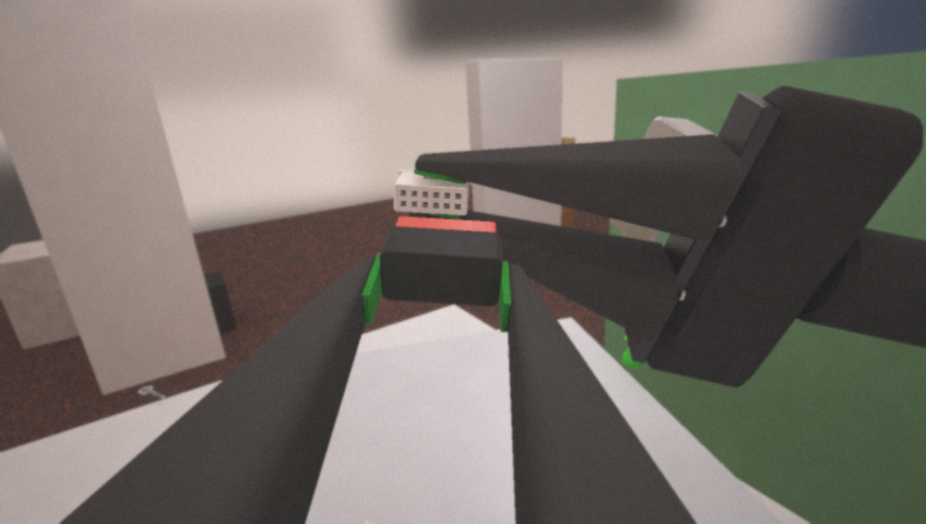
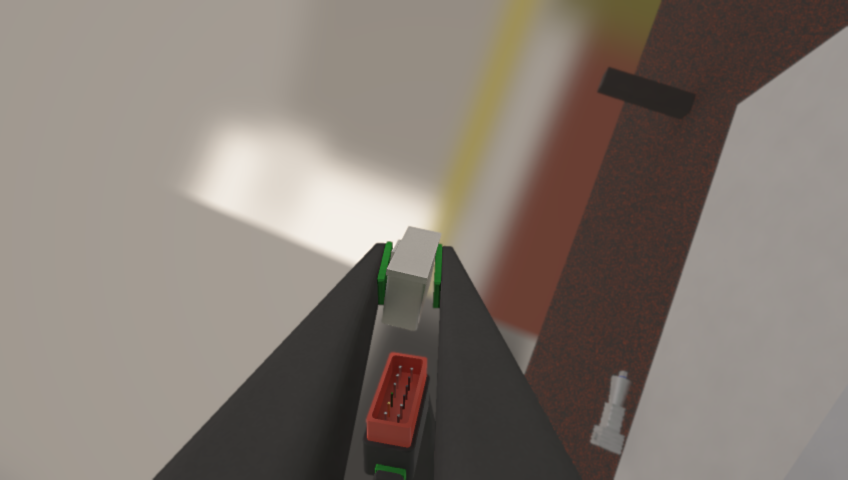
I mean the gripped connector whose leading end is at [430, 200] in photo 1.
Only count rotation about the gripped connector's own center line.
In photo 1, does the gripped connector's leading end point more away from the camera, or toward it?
Toward
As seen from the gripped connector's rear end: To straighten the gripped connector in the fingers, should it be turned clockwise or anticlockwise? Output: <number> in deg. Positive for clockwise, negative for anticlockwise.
-6.7
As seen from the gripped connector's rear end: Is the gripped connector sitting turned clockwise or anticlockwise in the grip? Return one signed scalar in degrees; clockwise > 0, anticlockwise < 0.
+6.7
